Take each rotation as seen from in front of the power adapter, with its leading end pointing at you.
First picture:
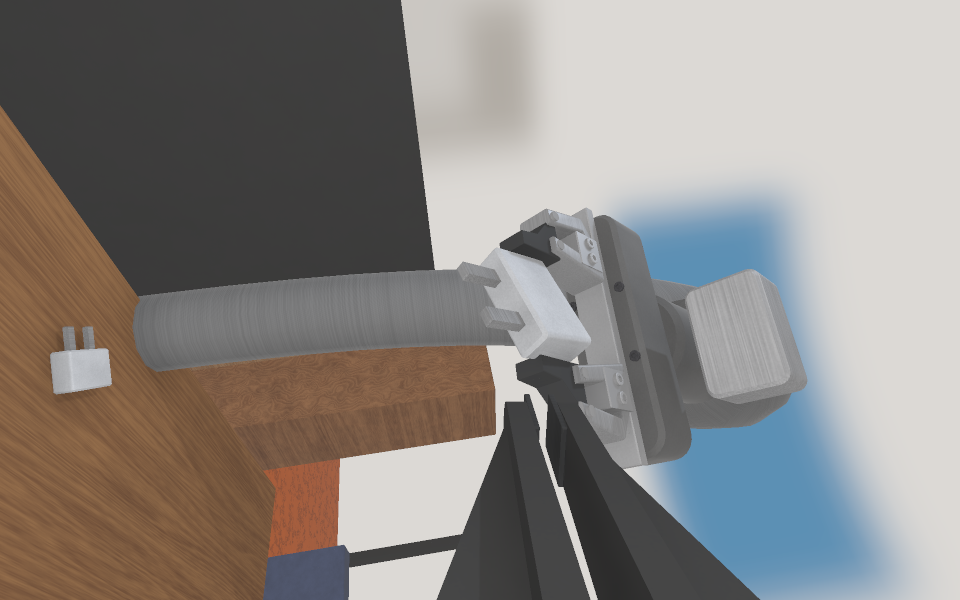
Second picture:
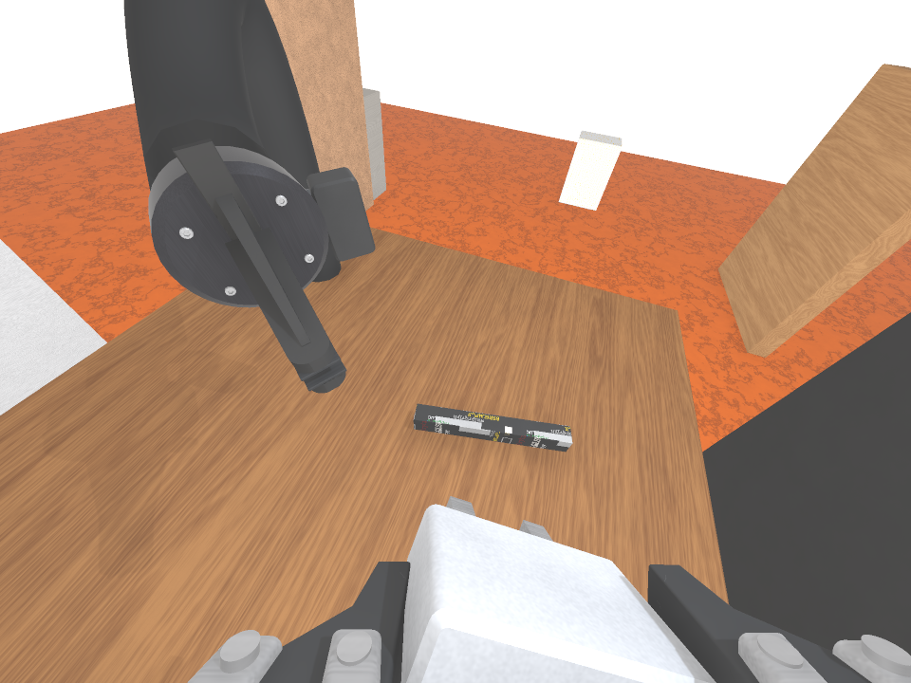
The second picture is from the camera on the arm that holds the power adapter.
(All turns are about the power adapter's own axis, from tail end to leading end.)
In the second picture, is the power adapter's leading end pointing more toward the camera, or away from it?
Away
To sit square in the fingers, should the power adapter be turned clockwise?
Yes
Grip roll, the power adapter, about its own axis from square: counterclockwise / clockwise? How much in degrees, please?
Counterclockwise, 19°
